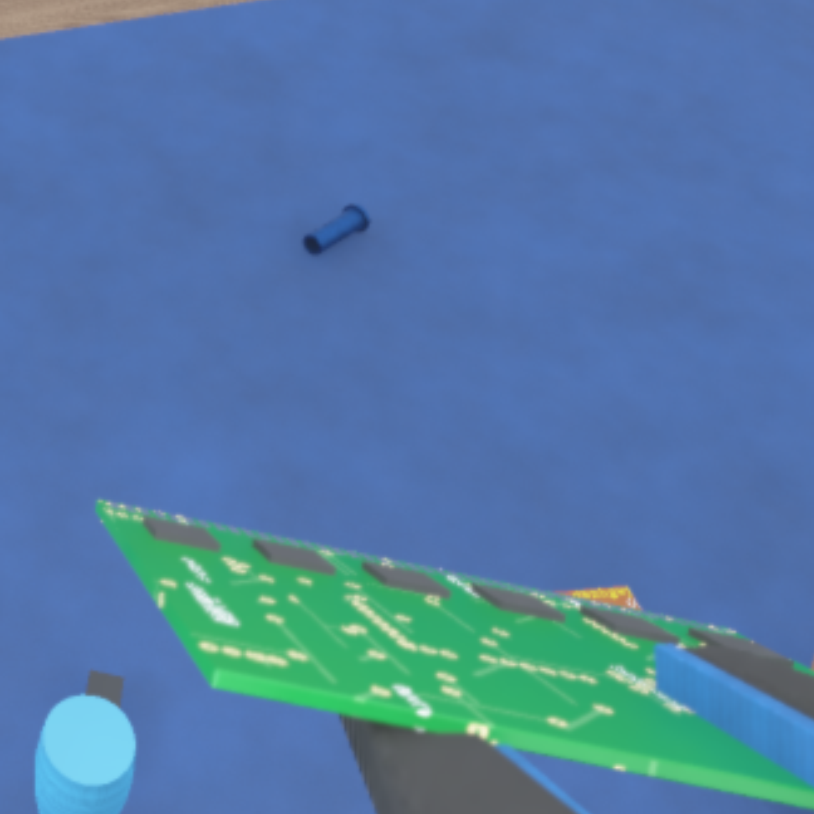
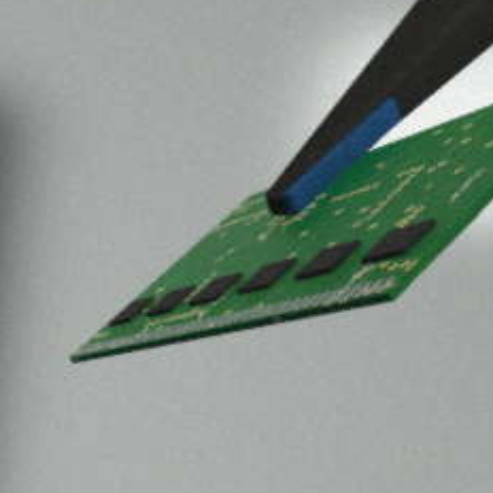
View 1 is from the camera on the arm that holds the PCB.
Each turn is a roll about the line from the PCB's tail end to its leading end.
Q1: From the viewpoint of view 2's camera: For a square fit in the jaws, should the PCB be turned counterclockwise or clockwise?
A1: Clockwise
